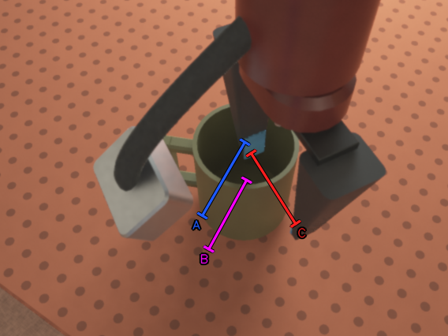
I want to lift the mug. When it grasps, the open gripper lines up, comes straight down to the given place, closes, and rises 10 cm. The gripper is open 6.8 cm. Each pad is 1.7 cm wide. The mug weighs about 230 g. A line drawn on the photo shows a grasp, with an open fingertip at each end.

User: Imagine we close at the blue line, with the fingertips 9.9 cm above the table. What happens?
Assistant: The fingers miss it, and close on air.
